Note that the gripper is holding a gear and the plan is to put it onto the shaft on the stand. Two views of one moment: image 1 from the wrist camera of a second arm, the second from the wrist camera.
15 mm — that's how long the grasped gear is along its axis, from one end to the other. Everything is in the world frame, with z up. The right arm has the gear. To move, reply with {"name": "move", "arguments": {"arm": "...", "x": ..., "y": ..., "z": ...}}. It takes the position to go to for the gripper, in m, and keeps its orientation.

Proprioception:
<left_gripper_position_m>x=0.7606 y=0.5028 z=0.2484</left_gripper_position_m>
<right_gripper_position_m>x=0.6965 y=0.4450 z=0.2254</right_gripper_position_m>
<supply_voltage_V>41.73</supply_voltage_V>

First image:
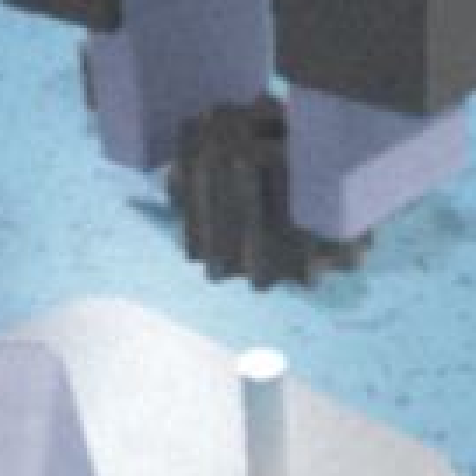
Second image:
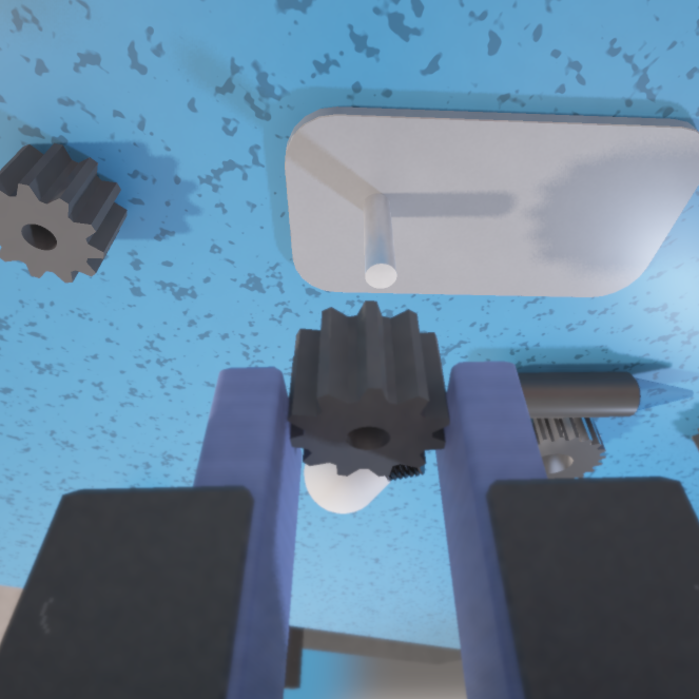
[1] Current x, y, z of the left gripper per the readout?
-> x=0.7606 y=0.5028 z=0.2484
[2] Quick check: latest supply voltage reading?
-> 41.73 V
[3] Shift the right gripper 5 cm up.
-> {"name": "move", "arguments": {"arm": "right", "x": 0.6965, "y": 0.4450, "z": 0.2754}}
